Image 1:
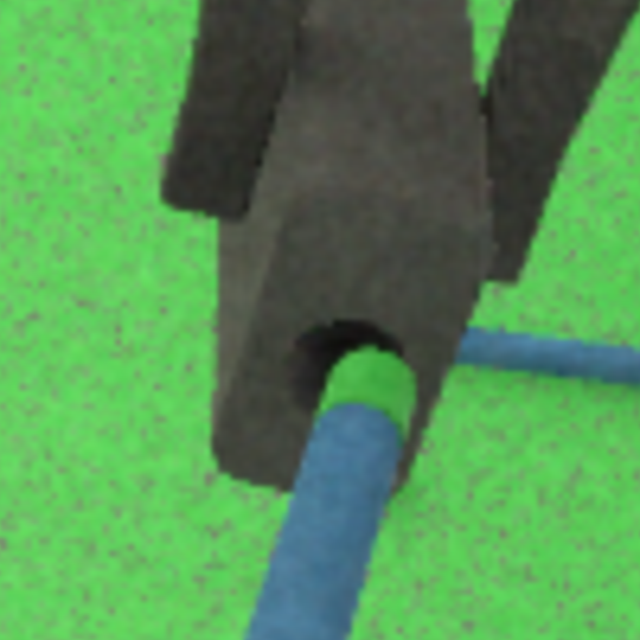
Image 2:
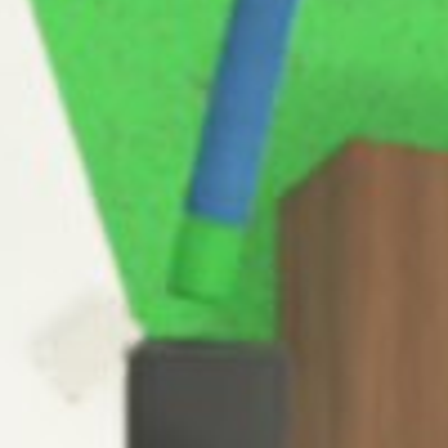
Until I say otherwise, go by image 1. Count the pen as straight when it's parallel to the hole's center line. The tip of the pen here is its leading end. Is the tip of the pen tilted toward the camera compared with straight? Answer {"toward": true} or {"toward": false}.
{"toward": false}

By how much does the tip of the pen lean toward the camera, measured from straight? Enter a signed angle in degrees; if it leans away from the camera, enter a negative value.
-4.7°

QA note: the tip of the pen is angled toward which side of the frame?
Right

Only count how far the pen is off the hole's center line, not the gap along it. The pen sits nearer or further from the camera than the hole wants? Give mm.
Nearer, 2.7 mm.

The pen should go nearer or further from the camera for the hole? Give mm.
Further, 2.7 mm.

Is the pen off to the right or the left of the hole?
It's off to the right.

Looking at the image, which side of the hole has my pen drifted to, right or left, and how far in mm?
Right, 2.7 mm
